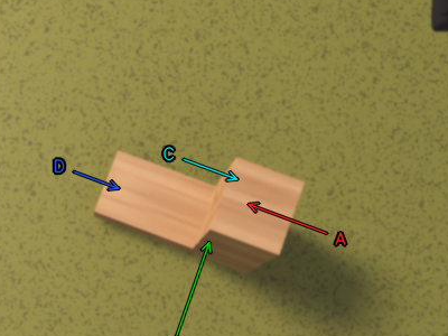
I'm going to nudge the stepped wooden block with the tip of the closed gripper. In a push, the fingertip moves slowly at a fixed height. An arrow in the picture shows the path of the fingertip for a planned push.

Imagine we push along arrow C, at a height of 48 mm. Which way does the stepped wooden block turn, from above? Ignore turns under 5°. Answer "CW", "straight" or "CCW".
CW

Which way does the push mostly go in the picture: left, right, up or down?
right

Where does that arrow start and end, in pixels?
From [183, 159] to [236, 179]
